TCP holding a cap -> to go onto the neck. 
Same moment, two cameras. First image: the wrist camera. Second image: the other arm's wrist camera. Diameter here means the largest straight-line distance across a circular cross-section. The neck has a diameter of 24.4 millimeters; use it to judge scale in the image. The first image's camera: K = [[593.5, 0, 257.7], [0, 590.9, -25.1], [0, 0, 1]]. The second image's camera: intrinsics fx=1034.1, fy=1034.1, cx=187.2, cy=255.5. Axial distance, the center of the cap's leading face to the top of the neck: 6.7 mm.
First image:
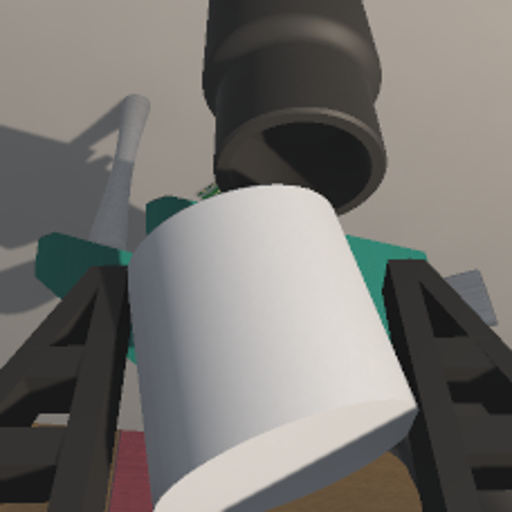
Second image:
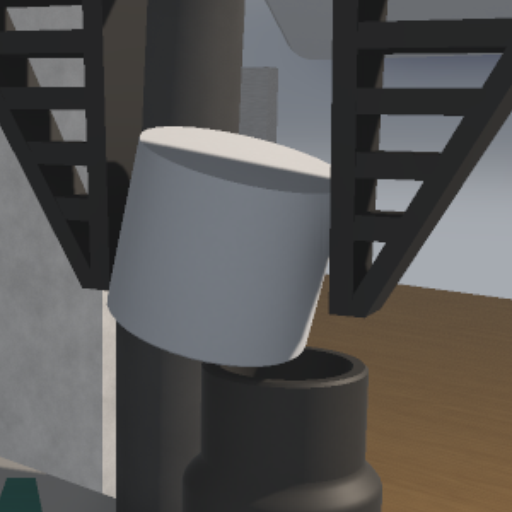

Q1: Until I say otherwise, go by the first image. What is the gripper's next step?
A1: Tilt the cap's tail end 15 degrees left and 5 degrees toward the camera, pivoting on its leading end. Move the cap 9 mm right and 7 mm toward the camera. Then guide it straight on.
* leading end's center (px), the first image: (235, 250)
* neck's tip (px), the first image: (300, 172)
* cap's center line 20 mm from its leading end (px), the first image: (279, 417)
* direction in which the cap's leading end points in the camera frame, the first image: [-0.28, -0.58, 0.77]
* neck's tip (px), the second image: (284, 362)
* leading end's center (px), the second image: (206, 320)
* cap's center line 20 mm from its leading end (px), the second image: (237, 189)
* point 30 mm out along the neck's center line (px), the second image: (290, 158)
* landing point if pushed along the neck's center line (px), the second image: (205, 365)
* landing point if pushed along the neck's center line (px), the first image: (235, 207)
